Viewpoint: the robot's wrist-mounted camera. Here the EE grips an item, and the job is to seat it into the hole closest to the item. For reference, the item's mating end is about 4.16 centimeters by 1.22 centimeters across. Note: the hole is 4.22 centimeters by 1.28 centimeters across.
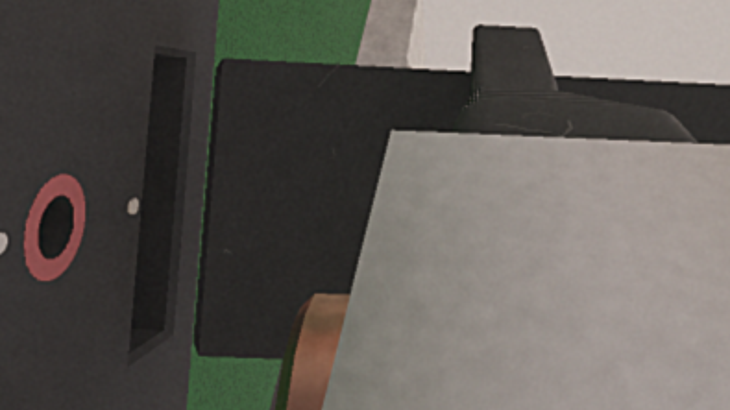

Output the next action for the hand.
It's lined up and straight, so slide it straight in.
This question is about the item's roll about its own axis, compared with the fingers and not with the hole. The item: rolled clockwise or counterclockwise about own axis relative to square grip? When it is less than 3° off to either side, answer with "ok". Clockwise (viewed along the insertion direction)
Clockwise
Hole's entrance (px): [164, 197]
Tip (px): [216, 199]
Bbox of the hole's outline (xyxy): [131, 52, 193, 357]
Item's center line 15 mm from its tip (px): [318, 203]
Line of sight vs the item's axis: 71°
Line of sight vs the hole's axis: 68°
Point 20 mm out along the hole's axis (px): [301, 202]
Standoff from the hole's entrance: 8 mm
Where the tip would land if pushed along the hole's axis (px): [164, 197]
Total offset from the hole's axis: 0 mm
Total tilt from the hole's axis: 0°
